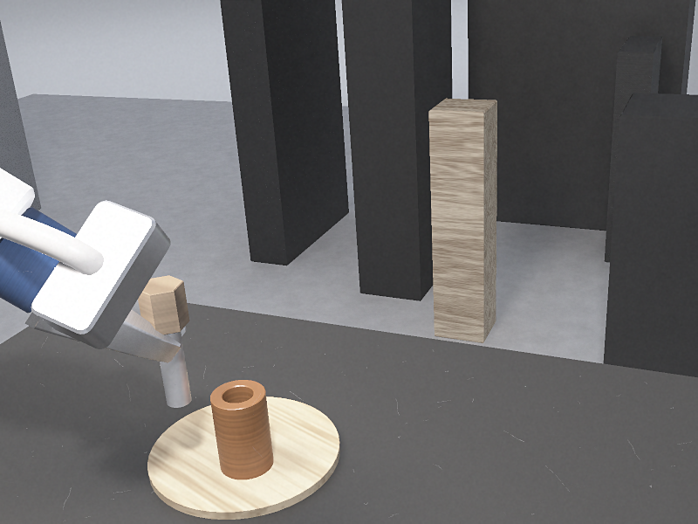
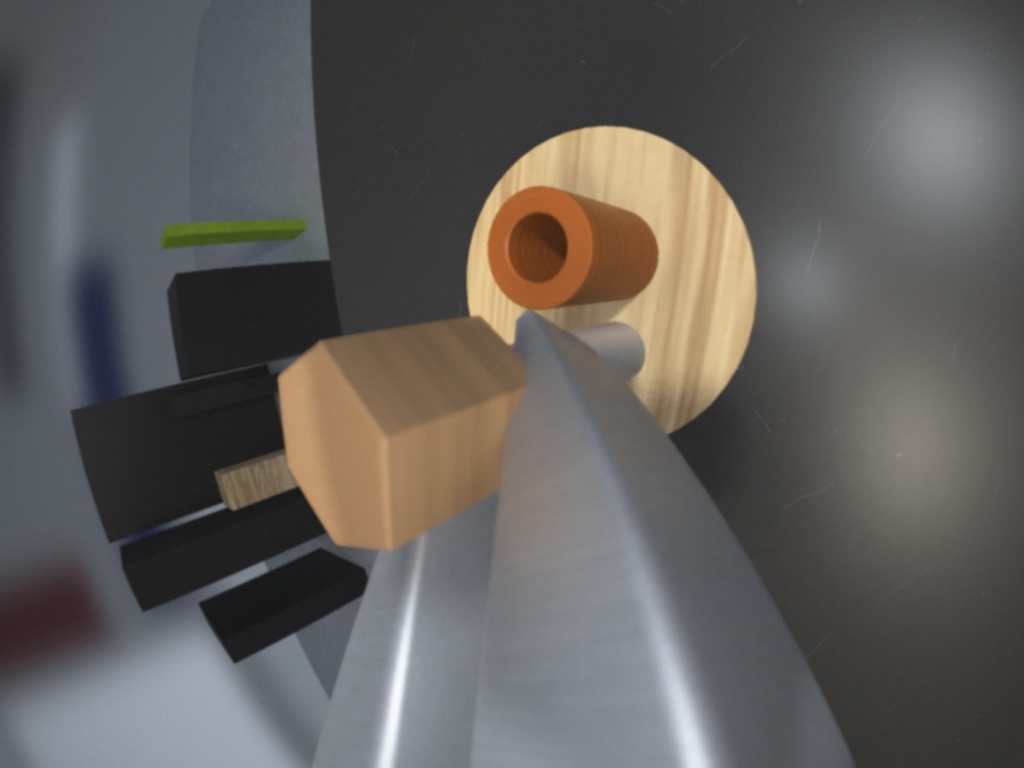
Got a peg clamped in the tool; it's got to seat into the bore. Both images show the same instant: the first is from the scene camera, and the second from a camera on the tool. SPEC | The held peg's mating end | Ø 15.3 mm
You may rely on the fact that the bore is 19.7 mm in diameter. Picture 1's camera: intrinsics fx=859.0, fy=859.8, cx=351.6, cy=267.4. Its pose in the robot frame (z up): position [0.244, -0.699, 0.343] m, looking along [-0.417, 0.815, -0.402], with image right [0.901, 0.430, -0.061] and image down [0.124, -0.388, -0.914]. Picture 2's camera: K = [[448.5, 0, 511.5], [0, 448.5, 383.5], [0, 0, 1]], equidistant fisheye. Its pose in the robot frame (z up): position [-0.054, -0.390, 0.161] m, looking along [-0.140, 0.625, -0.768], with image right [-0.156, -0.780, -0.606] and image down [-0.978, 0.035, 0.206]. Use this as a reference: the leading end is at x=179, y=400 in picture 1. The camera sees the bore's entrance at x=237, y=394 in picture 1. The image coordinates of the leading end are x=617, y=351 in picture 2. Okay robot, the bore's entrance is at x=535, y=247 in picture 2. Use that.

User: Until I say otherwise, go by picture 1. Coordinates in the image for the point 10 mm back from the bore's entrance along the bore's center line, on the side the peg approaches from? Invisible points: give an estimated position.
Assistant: x=236, y=380
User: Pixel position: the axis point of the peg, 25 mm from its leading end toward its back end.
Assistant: x=173, y=366
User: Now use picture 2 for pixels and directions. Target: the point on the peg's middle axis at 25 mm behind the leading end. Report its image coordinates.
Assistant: x=567, y=369
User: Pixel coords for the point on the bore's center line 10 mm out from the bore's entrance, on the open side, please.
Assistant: x=512, y=246
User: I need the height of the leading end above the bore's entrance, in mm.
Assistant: 0.2
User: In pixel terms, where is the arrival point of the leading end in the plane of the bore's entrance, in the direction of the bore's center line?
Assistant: x=617, y=351
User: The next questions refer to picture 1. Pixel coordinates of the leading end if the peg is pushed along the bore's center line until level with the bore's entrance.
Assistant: x=179, y=401
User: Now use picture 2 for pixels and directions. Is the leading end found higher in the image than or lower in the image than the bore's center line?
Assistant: Lower
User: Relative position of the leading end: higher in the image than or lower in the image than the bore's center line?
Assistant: Lower
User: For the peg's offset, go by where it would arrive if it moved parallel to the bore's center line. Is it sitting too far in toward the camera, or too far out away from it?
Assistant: Too far in toward the camera
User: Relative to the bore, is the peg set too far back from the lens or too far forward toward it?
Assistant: Too far forward toward the lens, 21.6 mm.
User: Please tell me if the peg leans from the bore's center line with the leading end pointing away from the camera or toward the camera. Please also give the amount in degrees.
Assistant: 0°
